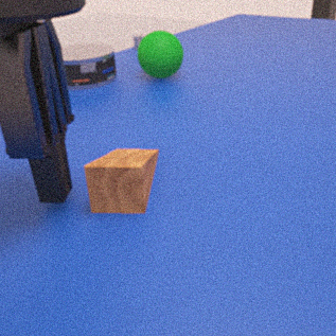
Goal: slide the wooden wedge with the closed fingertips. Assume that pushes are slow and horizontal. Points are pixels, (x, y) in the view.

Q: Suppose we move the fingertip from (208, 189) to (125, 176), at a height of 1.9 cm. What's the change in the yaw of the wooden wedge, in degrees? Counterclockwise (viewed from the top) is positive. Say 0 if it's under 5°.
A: -18
